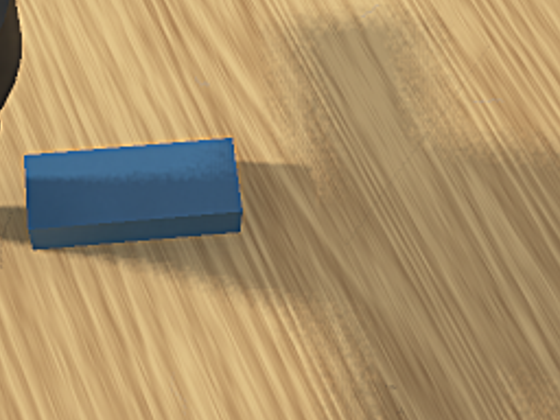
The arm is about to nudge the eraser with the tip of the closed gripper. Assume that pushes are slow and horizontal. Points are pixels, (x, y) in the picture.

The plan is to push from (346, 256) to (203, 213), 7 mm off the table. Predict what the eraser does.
It slides along with almost no turn.

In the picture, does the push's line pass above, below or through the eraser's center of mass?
Through it
